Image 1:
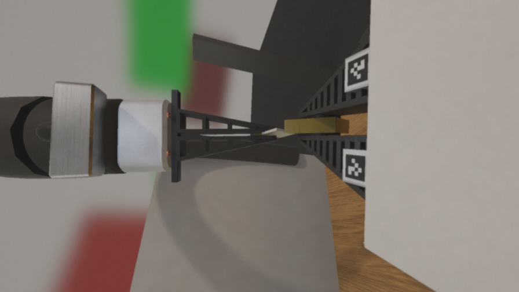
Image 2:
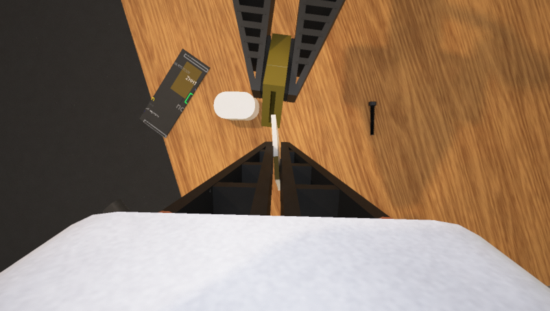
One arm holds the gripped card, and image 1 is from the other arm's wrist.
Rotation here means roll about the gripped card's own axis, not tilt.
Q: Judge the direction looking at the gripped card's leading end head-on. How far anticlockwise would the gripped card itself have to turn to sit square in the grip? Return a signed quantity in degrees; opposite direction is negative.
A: 4
